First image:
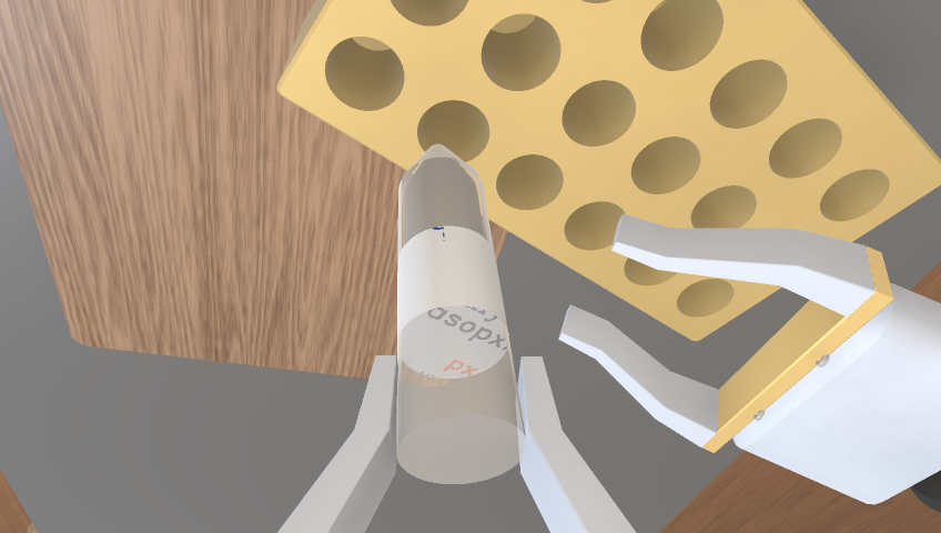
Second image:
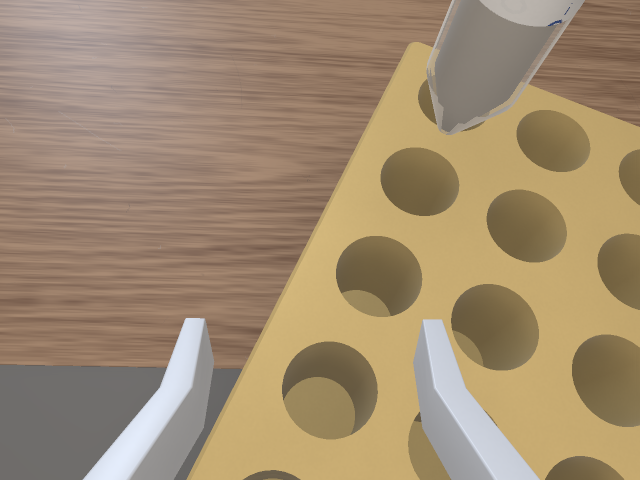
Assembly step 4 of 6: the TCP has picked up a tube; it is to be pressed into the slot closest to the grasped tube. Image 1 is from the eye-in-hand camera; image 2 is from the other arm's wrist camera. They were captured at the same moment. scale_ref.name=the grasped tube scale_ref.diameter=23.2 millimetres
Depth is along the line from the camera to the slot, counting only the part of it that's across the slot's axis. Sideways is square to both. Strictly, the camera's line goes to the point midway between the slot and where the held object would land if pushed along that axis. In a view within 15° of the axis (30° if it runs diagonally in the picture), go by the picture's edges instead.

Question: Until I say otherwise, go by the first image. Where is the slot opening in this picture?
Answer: [453, 133]
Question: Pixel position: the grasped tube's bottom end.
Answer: [437, 152]
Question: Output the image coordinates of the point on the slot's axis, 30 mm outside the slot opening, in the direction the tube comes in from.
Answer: [455, 187]
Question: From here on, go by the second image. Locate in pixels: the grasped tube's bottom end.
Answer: [447, 126]
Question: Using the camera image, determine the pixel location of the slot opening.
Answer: [419, 180]
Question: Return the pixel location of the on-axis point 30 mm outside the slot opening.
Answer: [447, 118]
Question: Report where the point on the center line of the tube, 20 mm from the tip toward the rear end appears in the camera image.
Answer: [472, 78]
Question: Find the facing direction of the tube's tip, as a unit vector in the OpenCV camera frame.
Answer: [-0.10, 0.39, 0.91]
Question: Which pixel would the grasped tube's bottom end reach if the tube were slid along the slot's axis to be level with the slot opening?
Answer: [430, 164]
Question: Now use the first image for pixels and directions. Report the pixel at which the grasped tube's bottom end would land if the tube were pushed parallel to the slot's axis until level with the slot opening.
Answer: [437, 119]
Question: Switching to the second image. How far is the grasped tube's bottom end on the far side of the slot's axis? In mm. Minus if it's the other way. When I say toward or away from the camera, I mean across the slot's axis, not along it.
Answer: 7.0
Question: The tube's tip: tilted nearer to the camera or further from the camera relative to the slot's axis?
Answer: further
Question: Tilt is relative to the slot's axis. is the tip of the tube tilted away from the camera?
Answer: yes
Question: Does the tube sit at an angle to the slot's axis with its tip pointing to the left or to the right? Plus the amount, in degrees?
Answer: 2° left
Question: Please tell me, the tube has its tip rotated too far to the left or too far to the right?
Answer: Too far to the left.
